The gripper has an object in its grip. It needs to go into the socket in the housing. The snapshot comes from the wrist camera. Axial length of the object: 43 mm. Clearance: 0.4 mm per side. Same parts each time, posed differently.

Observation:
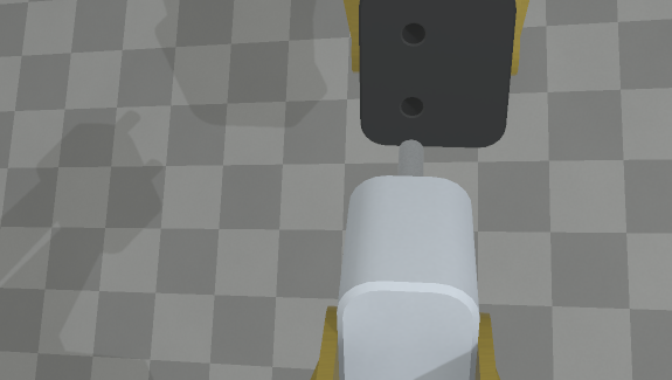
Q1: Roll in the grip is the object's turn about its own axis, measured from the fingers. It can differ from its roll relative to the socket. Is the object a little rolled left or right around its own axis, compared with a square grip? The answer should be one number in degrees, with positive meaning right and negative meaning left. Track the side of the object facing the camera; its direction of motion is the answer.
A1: 0
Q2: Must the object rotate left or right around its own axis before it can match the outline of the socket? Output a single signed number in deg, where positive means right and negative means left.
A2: 0
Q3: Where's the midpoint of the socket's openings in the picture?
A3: [412, 71]
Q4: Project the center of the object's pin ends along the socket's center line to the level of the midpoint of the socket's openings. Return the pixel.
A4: [412, 71]

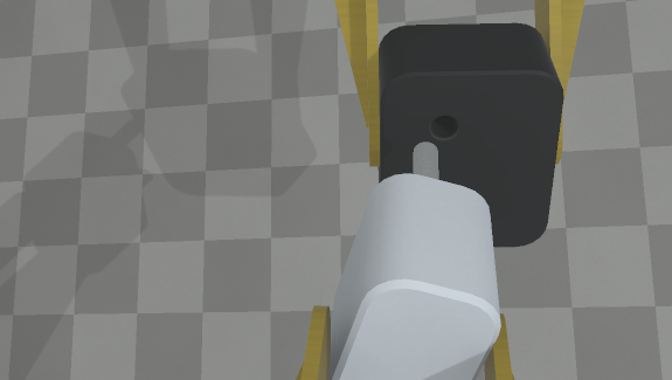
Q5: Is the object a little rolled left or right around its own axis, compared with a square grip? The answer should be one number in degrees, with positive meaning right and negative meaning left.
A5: 16
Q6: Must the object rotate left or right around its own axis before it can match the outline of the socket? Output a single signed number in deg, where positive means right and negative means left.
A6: -16
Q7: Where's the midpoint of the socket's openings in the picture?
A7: [442, 168]
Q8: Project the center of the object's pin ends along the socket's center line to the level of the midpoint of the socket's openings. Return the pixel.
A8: [407, 159]

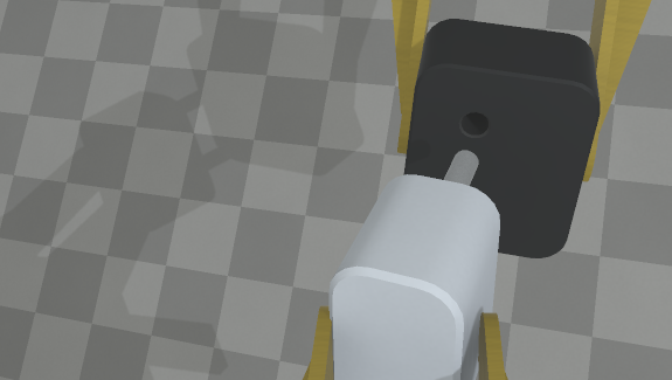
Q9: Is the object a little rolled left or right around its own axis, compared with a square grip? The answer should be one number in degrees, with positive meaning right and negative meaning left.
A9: 0
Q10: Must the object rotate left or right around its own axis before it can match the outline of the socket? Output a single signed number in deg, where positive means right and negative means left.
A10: 5
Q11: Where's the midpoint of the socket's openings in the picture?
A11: [467, 165]
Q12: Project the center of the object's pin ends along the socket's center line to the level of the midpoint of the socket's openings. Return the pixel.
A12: [467, 165]

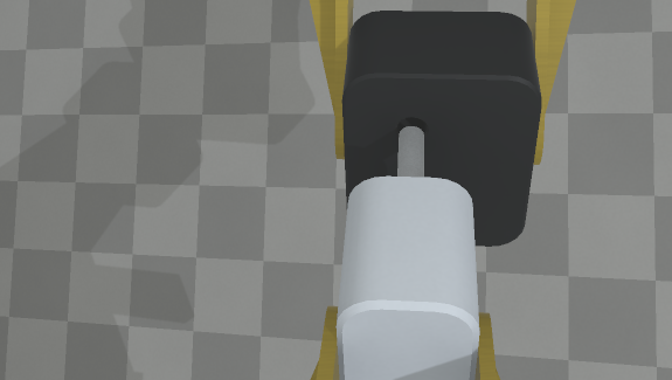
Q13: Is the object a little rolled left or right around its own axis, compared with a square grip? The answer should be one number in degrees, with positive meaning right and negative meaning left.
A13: 0
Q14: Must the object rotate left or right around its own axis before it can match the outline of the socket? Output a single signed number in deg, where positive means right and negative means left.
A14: 0
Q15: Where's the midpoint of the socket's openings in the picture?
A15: [410, 169]
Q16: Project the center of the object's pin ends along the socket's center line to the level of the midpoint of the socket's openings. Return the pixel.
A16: [410, 170]

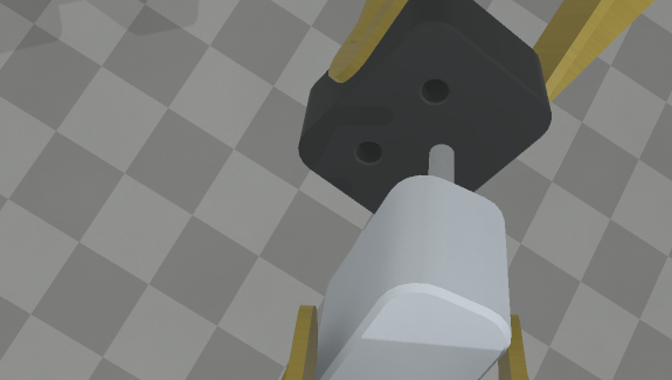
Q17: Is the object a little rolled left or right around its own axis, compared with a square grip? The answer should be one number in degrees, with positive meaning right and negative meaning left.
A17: 27
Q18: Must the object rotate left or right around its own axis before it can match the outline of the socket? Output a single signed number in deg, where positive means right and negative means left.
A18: 14
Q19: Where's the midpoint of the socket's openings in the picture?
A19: [401, 123]
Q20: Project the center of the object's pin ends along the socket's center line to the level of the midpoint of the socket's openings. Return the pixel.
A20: [417, 153]

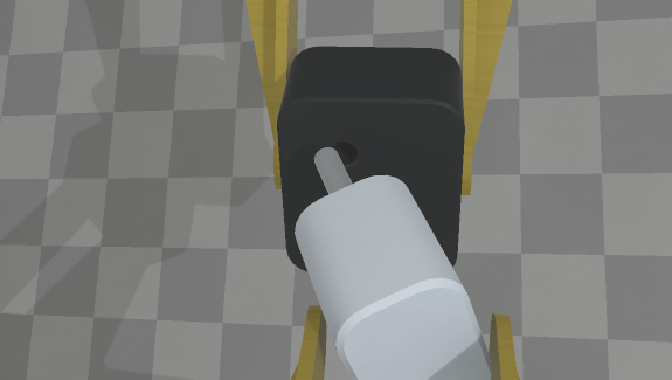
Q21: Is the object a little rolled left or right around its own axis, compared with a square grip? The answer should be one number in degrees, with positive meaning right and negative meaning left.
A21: -17
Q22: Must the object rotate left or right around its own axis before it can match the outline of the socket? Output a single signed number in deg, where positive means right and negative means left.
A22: 17
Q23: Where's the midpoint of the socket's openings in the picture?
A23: [344, 195]
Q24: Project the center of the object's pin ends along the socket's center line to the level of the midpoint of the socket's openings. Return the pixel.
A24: [343, 179]

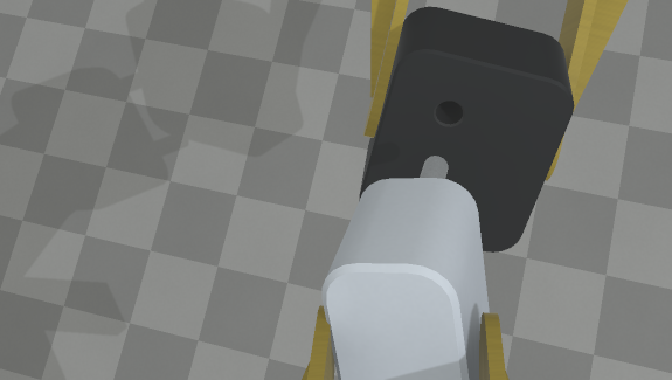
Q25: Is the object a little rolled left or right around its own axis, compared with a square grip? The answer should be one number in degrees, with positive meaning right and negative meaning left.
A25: -8
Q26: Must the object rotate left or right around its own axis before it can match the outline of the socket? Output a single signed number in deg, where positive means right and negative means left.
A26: 22
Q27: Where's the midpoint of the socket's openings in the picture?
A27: [436, 154]
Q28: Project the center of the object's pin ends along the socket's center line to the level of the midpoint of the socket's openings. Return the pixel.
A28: [443, 174]
